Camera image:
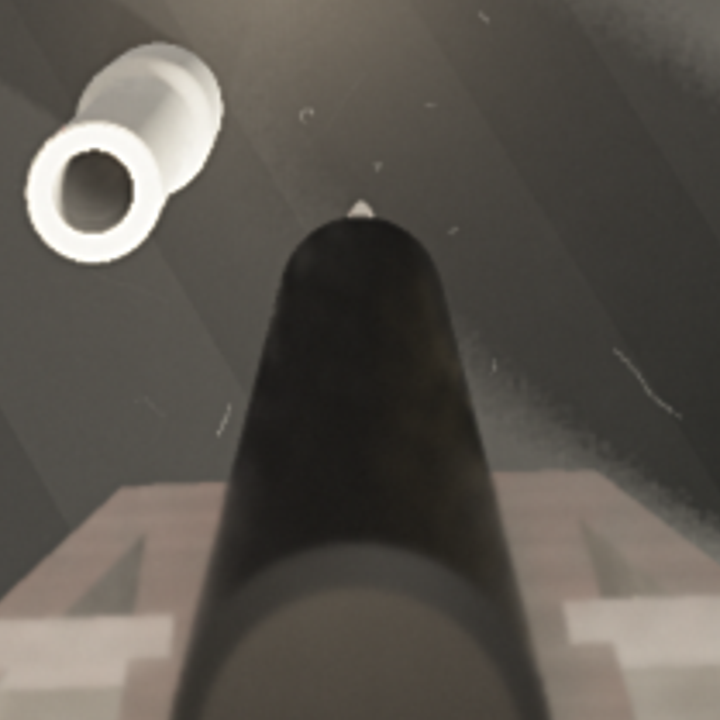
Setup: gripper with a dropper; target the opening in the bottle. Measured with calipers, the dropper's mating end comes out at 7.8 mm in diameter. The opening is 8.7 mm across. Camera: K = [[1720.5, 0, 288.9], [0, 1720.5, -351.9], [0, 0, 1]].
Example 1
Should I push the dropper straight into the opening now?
Not yet. Move the dropper 0.028 m to the left and 0.001 m toward the top of the picture. Then slide it straight in.
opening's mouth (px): x=93, y=191
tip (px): x=361, y=209
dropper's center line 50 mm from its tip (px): x=361, y=303
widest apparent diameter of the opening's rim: 87 px
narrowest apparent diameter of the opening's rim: 82 px
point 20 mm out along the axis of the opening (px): x=66, y=226
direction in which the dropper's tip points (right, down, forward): [0.04, 0.18, 0.98]
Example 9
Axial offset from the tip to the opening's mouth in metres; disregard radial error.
Hard to tell from nearly end-on: probably 0.000 to 0.008 m. A look from the side would help.
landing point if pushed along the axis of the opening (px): x=360, y=205
